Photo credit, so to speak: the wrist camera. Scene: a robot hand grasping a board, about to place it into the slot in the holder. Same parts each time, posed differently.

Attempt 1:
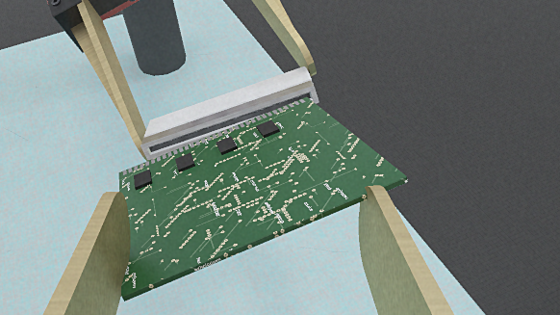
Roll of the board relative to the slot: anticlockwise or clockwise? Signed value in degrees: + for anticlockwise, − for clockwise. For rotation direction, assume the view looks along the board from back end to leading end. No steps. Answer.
-2

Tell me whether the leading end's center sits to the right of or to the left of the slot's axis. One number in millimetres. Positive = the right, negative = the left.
-4.6

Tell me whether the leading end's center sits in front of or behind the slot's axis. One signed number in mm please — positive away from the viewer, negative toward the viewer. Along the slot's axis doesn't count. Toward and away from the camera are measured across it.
-9.4
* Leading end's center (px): [214, 136]

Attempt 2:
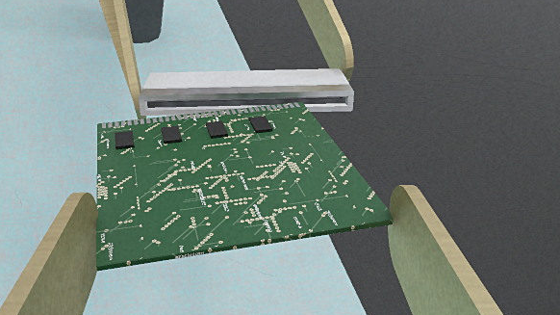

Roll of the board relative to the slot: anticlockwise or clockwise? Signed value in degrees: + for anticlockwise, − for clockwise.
0

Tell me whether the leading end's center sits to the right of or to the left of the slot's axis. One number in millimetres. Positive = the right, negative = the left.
-14.3

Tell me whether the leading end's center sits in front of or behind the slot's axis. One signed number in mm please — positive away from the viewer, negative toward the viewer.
1.5
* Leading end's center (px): [203, 114]

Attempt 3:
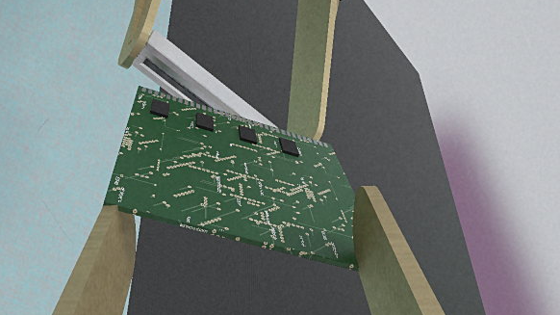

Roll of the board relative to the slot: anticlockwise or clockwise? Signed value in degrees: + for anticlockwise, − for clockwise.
21

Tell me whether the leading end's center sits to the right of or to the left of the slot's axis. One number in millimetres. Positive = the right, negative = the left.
5.1

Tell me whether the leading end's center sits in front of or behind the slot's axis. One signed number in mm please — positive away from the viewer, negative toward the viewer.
-5.5
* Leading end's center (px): [237, 118]

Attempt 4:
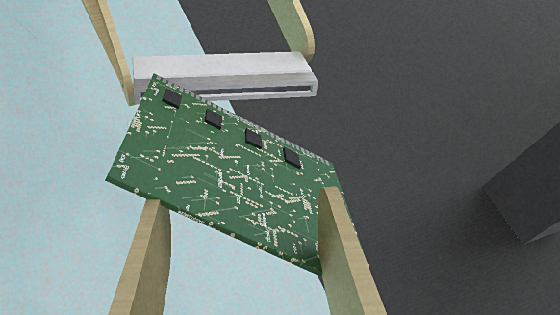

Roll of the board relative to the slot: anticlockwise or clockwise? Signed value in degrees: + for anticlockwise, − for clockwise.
-27

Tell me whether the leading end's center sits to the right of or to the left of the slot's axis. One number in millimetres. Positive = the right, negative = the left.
2.8

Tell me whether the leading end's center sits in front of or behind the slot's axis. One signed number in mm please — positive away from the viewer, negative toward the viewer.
-9.5
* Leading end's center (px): [245, 121]

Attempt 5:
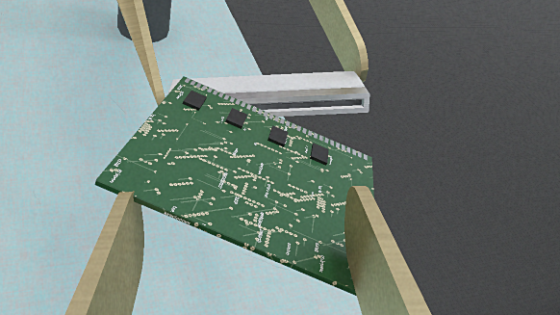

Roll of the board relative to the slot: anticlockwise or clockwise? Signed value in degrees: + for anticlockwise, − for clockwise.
-23

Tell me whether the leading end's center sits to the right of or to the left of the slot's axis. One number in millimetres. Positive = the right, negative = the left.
2.8

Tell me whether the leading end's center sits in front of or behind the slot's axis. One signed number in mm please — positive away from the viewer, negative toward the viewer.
-2.1
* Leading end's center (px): [277, 118]

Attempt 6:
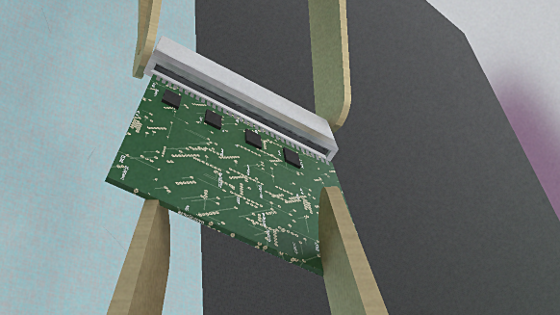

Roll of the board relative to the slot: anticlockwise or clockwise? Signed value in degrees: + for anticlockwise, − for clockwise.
0

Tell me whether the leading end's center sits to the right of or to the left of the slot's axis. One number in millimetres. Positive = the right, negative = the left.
0.2

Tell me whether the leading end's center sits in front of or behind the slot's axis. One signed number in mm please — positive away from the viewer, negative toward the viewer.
0.0
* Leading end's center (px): [245, 121]

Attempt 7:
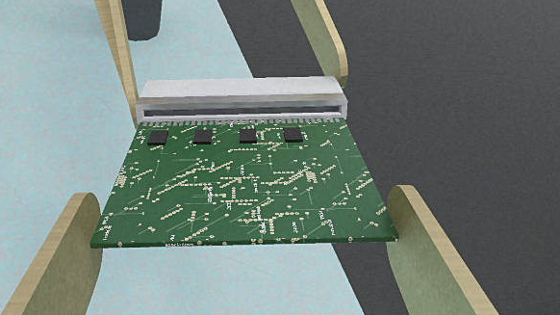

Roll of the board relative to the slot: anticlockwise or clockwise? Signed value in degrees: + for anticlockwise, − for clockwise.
0

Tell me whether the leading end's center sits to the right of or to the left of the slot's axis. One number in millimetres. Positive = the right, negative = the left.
0.0

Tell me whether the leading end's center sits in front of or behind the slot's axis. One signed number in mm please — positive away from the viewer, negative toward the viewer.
0.0
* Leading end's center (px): [241, 121]

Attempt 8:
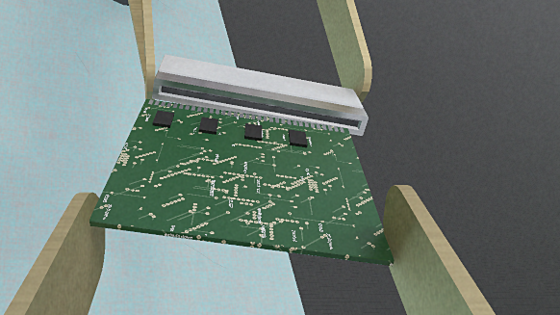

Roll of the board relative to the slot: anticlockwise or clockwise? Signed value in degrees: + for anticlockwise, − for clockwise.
2

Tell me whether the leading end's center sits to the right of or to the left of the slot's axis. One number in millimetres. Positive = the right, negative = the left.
-4.8

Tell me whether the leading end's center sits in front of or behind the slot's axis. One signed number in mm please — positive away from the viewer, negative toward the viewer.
0.7
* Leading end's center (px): [247, 115]
